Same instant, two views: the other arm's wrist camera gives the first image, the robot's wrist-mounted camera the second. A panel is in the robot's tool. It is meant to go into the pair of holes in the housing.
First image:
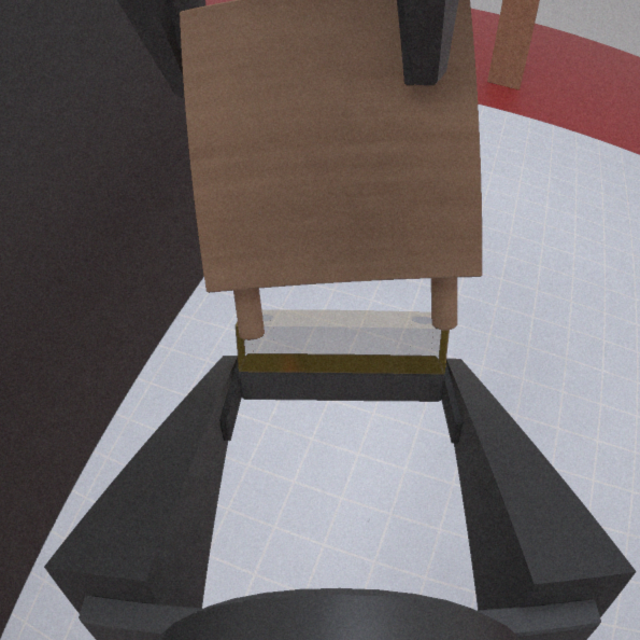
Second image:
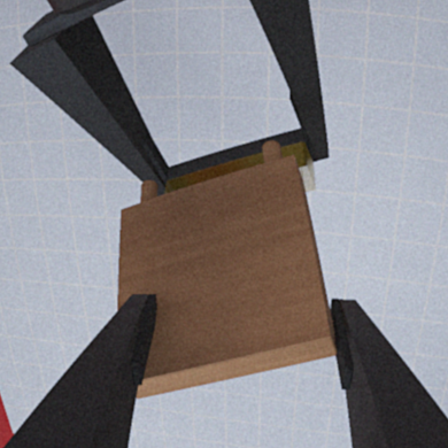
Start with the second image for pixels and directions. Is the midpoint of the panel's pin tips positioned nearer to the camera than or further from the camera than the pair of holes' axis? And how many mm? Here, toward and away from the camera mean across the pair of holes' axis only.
nearer, 21.3 mm
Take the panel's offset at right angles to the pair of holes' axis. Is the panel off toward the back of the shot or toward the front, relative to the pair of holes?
Toward the front
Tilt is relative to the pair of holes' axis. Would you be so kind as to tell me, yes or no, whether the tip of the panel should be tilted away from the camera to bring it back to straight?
Yes
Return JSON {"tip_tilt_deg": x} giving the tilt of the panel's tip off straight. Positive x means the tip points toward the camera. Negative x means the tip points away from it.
{"tip_tilt_deg": 2}
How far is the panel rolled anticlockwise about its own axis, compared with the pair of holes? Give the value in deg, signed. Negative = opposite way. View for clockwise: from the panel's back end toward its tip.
-3
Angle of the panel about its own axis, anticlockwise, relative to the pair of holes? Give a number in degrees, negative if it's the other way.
-3
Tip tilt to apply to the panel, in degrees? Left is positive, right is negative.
-7°
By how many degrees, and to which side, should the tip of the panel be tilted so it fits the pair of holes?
7° to the right
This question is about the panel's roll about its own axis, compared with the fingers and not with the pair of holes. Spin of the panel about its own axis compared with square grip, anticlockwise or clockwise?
anticlockwise
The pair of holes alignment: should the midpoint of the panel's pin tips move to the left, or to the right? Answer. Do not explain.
right
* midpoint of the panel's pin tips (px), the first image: (347, 331)
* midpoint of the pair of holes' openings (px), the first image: (342, 318)
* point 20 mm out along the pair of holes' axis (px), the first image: (343, 250)
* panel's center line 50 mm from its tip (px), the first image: (331, 119)
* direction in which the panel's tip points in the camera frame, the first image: [0.06, 0.91, 0.40]
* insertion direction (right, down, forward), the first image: [-0.02, 0.88, 0.48]
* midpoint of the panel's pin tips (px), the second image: (208, 165)
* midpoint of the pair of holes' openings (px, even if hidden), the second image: (237, 196)
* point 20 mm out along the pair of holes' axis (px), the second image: (236, 234)
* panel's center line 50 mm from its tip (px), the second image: (217, 281)
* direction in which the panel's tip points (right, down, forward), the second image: [-0.10, -0.89, 0.44]
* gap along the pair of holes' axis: 5.8 mm
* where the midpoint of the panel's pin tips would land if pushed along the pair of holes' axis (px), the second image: (209, 154)
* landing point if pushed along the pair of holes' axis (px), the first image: (346, 353)
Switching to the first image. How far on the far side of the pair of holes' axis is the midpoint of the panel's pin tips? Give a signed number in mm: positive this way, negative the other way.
-24.3
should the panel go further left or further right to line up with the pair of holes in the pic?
further left
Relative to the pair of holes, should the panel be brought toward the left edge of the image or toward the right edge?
It should be brought toward the left edge.
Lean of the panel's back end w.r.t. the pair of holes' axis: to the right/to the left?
left
